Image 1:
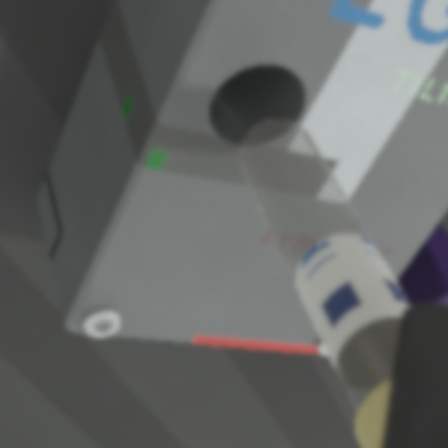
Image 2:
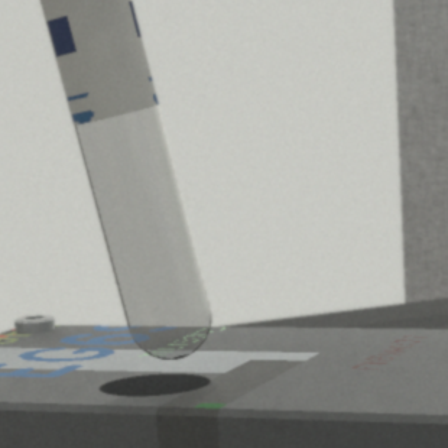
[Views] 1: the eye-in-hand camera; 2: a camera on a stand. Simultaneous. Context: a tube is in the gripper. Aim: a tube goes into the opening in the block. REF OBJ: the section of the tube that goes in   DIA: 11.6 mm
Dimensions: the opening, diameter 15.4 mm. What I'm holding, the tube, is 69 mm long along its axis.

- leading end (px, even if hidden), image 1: (268, 139)
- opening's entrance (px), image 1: (258, 106)
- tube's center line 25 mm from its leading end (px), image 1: (317, 232)
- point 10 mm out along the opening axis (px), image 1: (276, 150)
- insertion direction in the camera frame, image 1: [-0.29, -0.80, 0.53]
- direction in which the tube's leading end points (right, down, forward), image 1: [-0.30, -0.68, 0.67]
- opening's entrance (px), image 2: (155, 384)
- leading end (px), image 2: (180, 357)
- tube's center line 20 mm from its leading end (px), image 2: (143, 216)
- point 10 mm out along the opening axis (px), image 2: (150, 313)
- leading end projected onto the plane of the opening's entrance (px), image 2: (181, 381)
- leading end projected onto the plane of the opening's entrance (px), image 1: (262, 124)
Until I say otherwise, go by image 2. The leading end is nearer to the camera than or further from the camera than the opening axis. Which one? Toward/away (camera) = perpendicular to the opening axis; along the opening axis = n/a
further
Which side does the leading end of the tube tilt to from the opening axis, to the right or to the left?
right
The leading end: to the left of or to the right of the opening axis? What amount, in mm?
right, 4 mm
